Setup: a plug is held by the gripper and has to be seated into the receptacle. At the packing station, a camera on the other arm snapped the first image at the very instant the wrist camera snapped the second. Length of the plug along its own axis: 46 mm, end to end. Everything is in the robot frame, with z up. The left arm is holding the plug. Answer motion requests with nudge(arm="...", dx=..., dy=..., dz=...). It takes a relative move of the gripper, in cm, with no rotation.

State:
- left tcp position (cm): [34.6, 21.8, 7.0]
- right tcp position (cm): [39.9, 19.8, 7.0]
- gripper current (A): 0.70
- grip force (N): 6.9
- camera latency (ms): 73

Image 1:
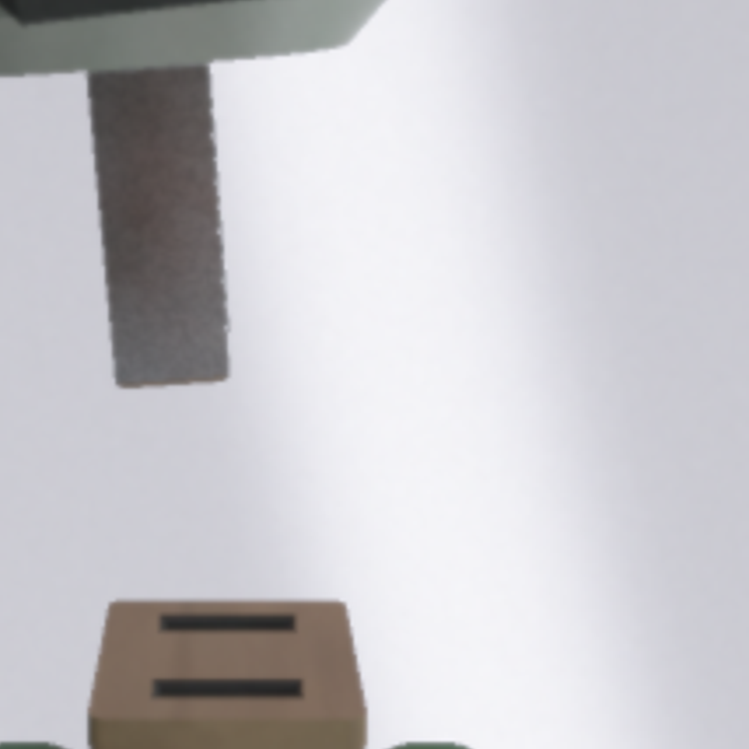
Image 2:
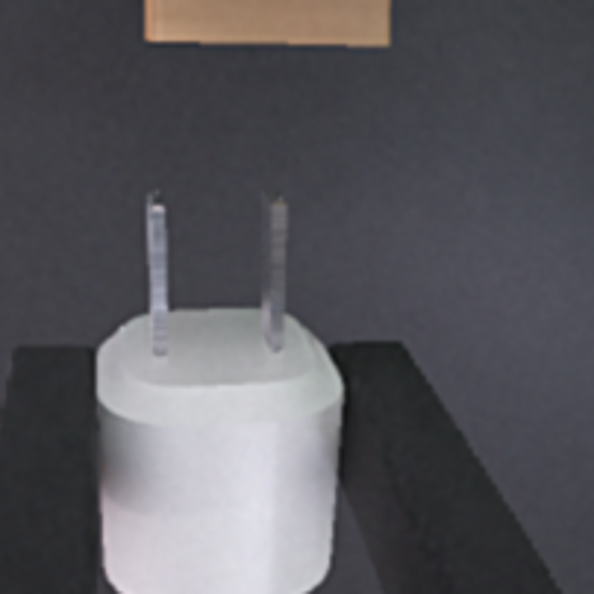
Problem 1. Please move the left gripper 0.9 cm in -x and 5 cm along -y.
nudge(arm="left", dx=-0.9, dy=-5.0, dz=0.0)

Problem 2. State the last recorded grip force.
6.9 N
